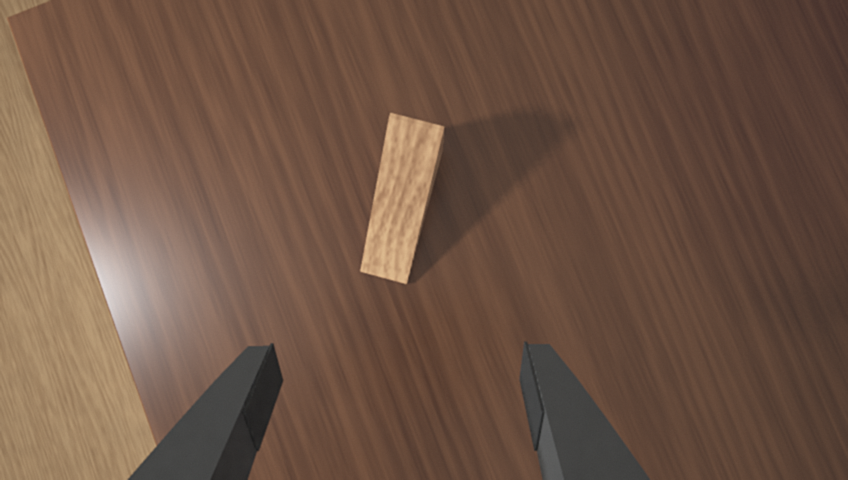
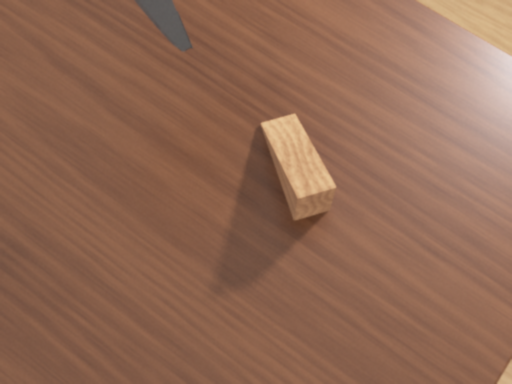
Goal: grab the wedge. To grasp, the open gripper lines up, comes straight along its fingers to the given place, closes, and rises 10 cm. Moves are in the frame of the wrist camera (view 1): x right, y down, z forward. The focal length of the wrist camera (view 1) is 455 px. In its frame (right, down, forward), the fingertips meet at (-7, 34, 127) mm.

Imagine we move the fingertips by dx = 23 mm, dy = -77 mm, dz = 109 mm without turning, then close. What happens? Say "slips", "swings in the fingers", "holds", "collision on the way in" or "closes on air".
collision on the way in

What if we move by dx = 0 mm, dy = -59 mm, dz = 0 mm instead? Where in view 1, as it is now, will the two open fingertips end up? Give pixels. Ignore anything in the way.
(278, 150) and (521, 146)

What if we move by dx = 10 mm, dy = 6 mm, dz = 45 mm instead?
(343, 346) and (523, 345)
